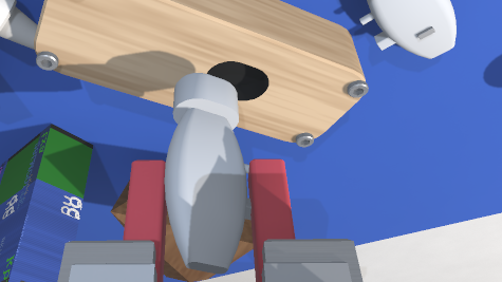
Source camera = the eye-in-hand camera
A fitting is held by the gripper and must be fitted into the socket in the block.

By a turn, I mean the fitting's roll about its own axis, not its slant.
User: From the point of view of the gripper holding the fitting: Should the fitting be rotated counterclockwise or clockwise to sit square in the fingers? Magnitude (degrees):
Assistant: 26 degrees counterclockwise

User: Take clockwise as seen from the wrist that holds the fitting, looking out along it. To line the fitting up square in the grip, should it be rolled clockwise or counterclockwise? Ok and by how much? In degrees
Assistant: 26 degrees counterclockwise
